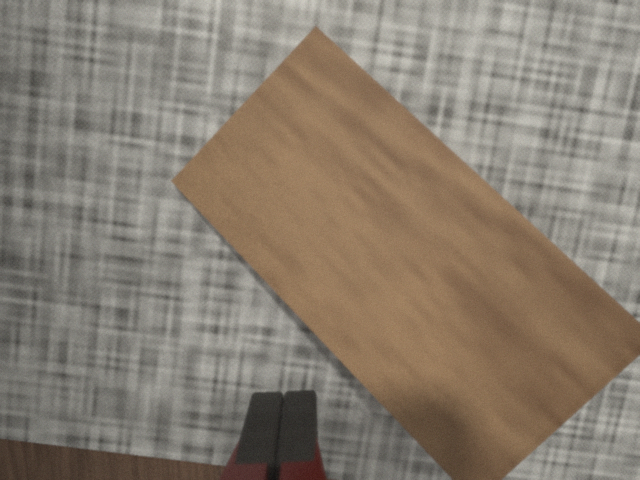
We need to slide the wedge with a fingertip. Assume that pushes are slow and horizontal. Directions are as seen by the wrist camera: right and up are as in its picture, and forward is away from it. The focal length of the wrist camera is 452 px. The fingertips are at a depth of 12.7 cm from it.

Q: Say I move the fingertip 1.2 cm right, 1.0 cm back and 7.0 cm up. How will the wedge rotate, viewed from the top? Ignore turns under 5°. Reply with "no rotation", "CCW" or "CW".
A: CW

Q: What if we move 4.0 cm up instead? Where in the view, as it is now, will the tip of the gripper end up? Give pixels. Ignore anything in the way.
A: (285, 279)
